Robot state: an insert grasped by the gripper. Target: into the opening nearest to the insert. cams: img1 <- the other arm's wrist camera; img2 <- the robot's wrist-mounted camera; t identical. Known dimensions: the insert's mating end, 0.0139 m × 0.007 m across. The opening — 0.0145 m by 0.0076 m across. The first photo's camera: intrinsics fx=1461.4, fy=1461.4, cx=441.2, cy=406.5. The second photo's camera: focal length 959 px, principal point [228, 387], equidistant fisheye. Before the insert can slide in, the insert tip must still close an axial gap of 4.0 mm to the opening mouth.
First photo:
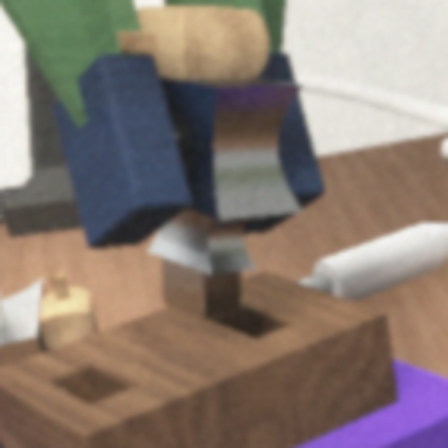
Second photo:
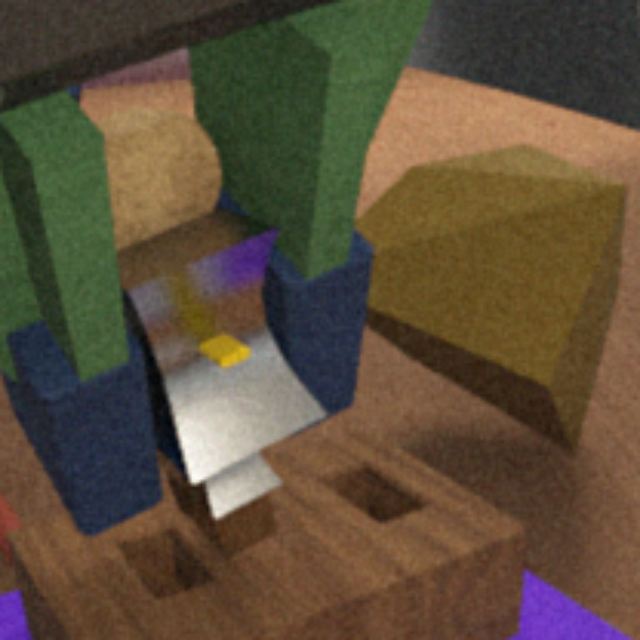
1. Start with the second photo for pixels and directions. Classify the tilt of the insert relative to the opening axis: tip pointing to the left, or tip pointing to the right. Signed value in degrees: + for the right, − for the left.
11
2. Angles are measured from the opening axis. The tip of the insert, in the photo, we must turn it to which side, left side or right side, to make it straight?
left
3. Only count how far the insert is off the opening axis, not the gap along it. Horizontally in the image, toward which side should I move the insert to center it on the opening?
The left.
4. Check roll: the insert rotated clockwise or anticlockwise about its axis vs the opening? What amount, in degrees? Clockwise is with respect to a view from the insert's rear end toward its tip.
1 degree clockwise
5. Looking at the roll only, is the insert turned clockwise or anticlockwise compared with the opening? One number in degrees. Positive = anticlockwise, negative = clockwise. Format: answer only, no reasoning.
-1
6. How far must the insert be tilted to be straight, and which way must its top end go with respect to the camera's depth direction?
5 degrees, top end away from the camera
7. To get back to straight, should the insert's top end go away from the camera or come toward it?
Away
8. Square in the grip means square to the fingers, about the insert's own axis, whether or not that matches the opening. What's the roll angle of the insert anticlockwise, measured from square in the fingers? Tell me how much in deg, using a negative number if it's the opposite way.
0
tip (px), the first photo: [201, 310]
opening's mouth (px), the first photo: [251, 320]
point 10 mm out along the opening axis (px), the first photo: [241, 265]
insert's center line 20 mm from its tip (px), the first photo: [200, 190]
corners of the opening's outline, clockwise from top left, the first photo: [210, 318], [247, 304], [294, 322], [256, 337]
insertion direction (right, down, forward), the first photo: [0.12, 0.90, 0.42]
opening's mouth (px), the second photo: [164, 558]
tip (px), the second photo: [227, 521]
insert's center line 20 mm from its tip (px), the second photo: [180, 377]
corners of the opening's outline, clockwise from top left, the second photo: [114, 541], [169, 525], [218, 577], [159, 596]
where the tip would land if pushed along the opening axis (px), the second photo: [229, 549]
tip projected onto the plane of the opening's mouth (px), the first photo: [206, 332]
